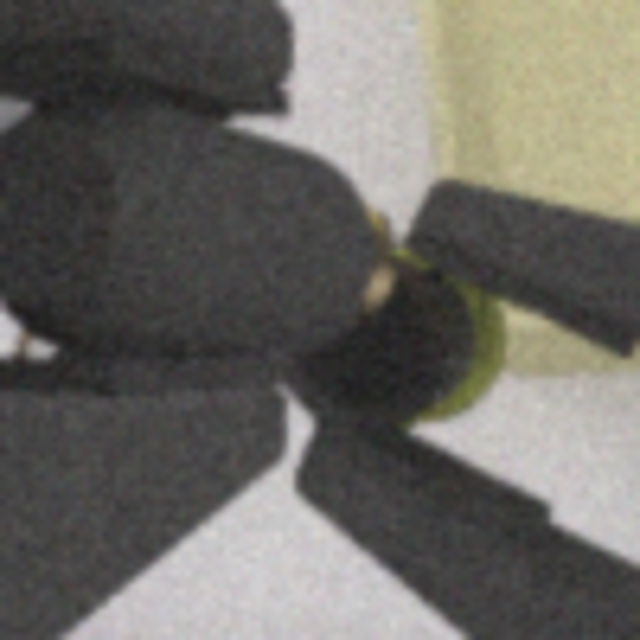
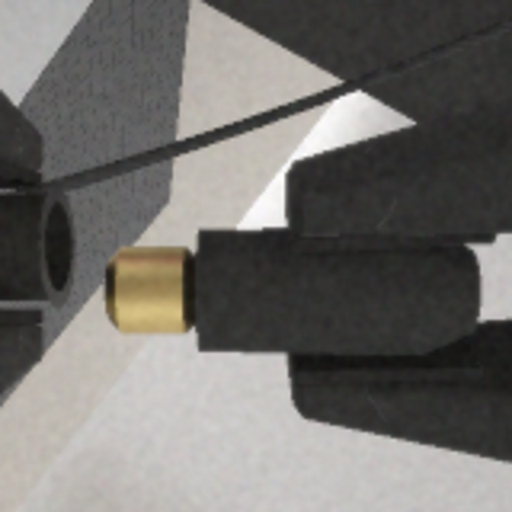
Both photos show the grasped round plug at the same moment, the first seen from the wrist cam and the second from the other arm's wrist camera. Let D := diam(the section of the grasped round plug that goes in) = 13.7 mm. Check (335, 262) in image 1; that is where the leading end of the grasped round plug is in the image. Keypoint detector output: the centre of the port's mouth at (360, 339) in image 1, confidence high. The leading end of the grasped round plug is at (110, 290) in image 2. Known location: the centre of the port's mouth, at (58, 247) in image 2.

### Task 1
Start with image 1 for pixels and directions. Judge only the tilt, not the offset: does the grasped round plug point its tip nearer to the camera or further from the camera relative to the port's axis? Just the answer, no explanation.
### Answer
nearer
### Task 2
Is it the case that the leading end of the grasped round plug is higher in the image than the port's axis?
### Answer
yes
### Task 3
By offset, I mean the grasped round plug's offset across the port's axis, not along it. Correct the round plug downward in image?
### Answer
Yes
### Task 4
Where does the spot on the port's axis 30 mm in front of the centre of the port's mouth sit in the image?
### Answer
(248, 342)
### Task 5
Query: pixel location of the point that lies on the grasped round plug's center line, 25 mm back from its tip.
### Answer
(221, 243)
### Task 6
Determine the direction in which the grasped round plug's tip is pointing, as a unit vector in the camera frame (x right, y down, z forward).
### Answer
[0.35, 0.03, 0.94]
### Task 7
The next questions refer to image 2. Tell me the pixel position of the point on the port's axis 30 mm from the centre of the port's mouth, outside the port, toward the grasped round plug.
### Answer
(254, 244)
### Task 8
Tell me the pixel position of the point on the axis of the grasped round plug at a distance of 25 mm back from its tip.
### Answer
(272, 290)
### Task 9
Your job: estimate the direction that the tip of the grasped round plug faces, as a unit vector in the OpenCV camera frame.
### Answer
[-0.98, 0.00, 0.20]
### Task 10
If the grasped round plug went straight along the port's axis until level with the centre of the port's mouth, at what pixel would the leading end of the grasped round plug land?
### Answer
(65, 290)
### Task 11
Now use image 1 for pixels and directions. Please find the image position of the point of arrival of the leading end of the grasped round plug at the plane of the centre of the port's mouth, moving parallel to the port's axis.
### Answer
(359, 265)
